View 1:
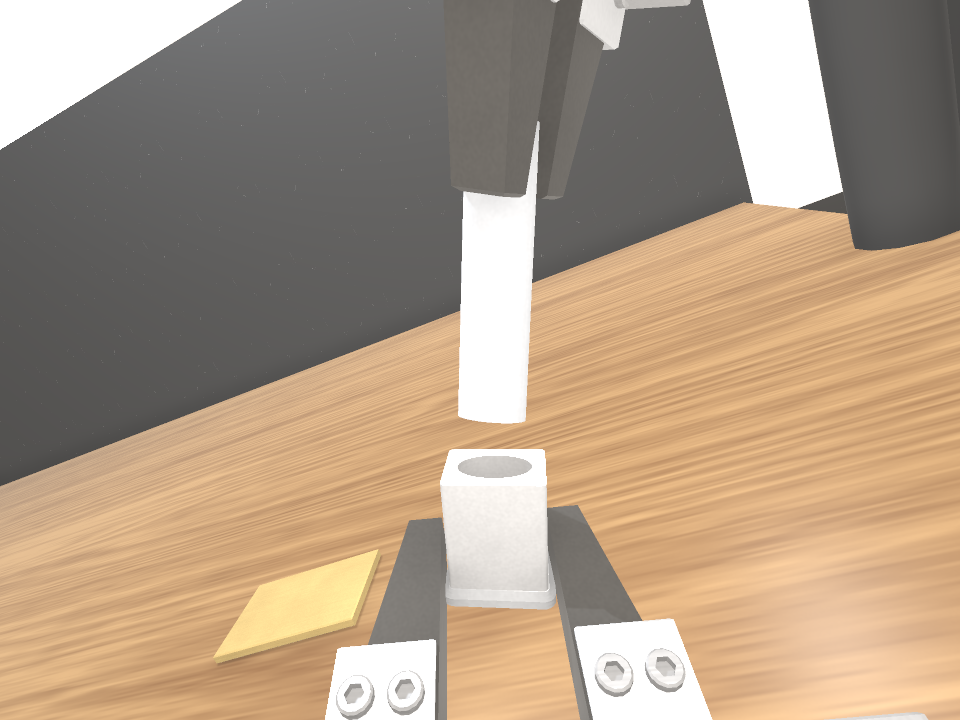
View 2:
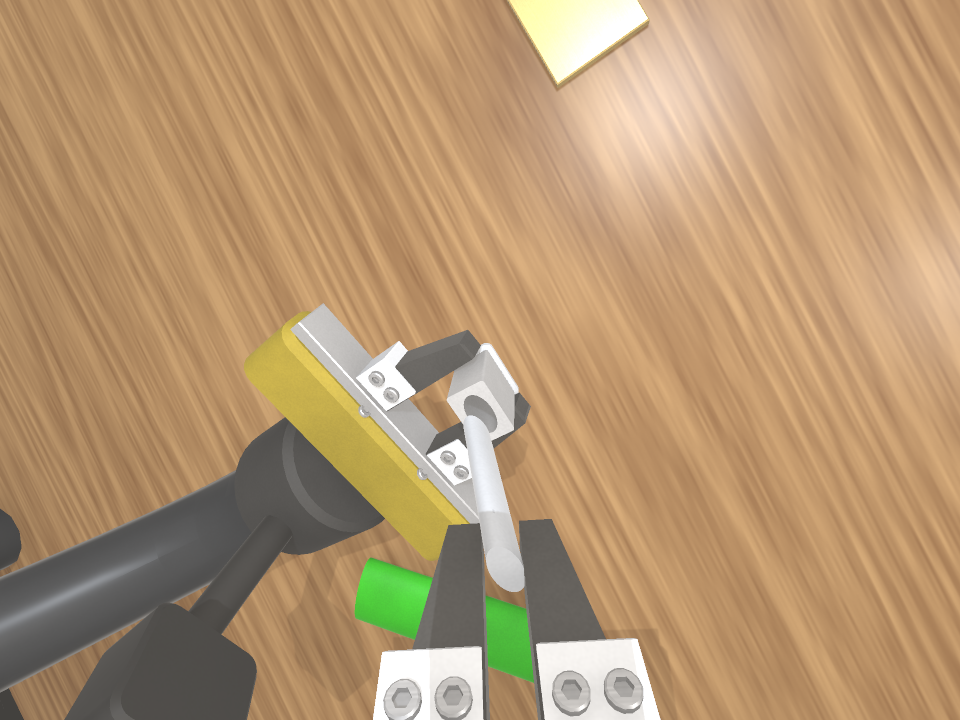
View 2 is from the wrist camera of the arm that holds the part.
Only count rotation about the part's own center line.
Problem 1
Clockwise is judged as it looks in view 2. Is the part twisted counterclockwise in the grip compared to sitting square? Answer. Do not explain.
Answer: yes
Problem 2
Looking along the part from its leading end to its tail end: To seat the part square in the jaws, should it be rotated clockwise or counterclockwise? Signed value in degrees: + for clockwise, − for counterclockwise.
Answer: -21
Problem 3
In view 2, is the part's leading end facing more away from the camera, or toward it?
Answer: away
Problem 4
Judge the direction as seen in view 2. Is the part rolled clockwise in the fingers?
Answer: no
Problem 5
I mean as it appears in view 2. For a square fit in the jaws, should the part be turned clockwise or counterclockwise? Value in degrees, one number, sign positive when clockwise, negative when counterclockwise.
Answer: 21
